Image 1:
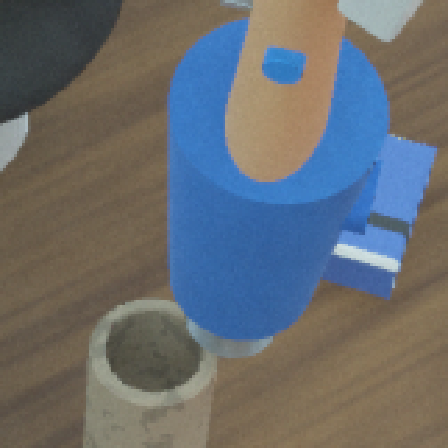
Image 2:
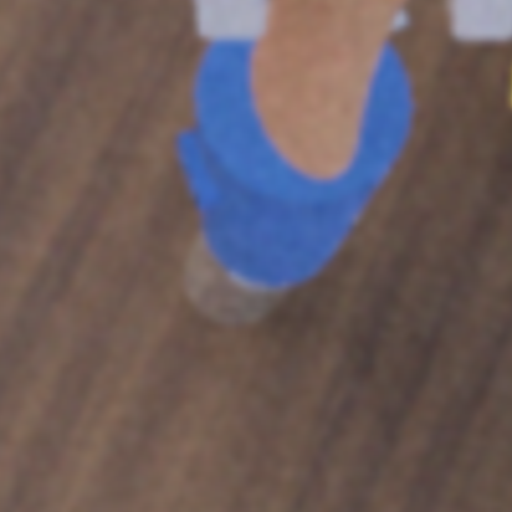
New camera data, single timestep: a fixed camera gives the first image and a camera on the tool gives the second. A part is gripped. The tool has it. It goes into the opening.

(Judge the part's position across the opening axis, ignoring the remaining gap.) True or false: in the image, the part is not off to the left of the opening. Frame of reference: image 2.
False
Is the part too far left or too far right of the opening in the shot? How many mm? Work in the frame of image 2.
Left, 4.5 mm
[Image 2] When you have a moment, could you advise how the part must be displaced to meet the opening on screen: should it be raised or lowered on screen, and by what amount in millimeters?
Raised, 6.9 mm
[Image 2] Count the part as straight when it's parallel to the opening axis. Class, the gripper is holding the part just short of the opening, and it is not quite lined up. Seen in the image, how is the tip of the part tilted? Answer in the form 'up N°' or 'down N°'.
down 6°
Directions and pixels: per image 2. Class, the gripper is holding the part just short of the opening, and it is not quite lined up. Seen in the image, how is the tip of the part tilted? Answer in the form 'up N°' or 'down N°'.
down 6°
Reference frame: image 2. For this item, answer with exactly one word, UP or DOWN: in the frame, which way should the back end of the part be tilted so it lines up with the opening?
DOWN
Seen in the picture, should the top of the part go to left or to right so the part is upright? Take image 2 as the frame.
right
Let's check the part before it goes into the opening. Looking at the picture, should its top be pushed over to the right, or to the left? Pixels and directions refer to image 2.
Right
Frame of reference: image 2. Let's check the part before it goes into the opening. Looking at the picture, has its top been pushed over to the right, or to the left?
Left
